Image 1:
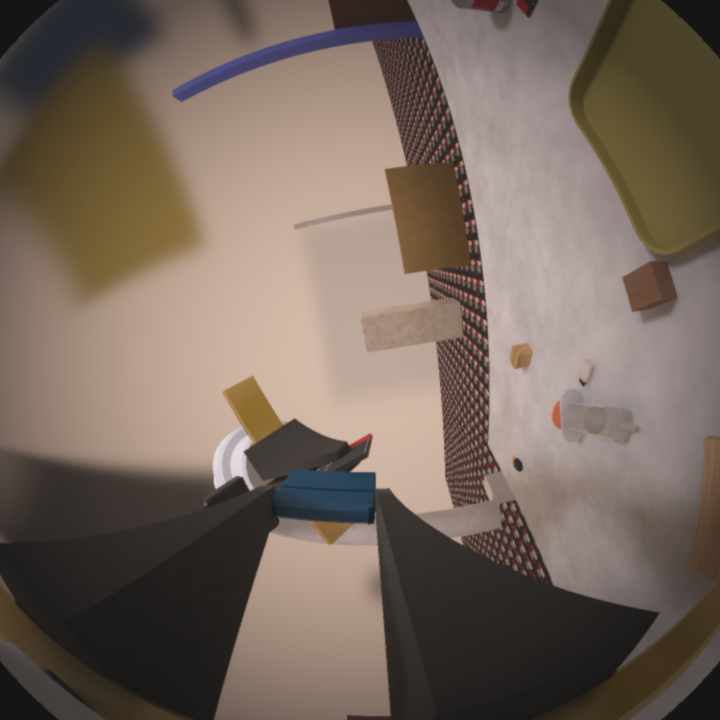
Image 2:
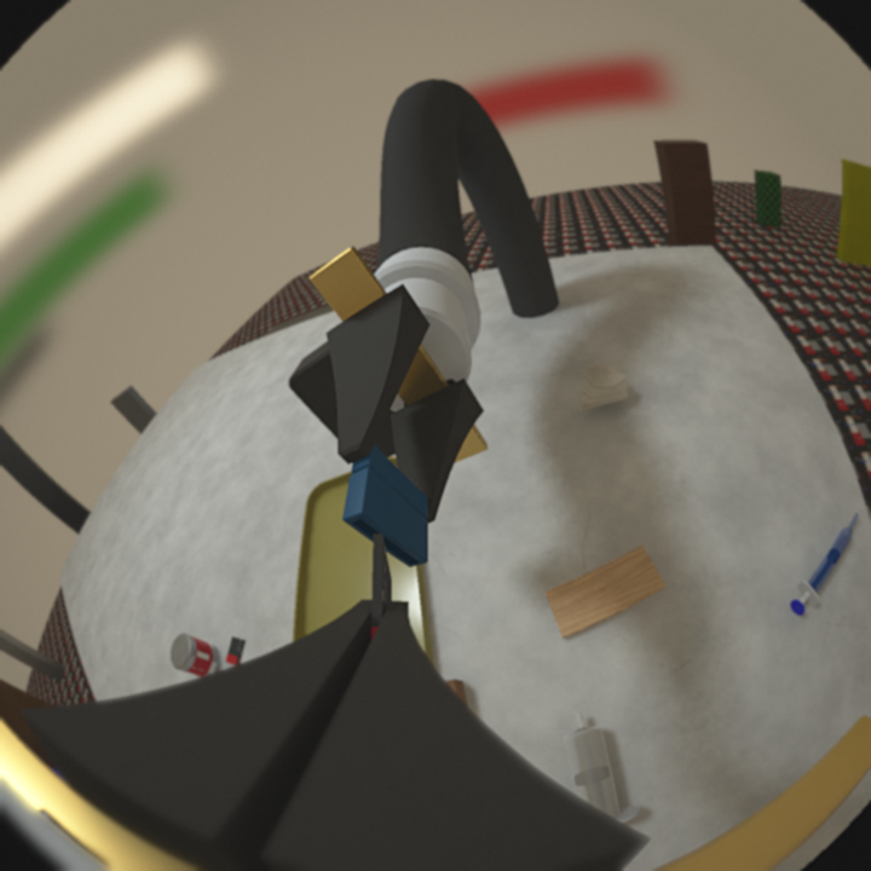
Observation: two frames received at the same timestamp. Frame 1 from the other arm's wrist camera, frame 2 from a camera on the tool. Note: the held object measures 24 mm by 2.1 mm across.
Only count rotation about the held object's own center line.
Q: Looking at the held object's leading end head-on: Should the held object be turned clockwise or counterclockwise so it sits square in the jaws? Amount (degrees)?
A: 0°

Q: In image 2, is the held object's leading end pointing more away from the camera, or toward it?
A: Away

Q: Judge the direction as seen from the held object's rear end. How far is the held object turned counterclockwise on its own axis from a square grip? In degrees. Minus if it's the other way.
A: 0
